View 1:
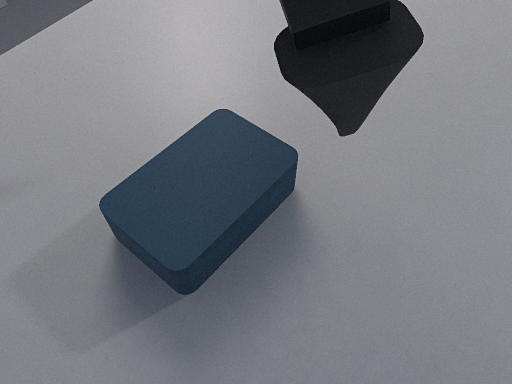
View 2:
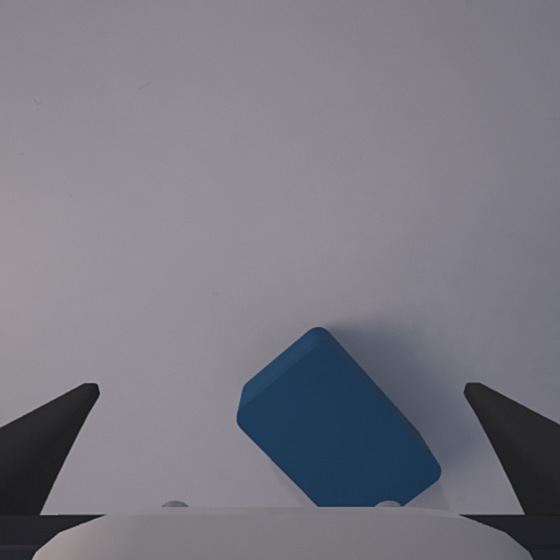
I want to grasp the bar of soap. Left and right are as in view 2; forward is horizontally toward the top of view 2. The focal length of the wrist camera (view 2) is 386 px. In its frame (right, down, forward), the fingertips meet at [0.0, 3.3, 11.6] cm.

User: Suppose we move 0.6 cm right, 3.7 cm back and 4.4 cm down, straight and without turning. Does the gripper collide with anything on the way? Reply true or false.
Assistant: false

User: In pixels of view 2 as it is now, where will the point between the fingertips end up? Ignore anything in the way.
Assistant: [295, 421]

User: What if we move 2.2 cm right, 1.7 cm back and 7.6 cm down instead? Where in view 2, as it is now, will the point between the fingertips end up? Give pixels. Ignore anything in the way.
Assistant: [325, 352]

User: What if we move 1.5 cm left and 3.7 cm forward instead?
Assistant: [228, 268]
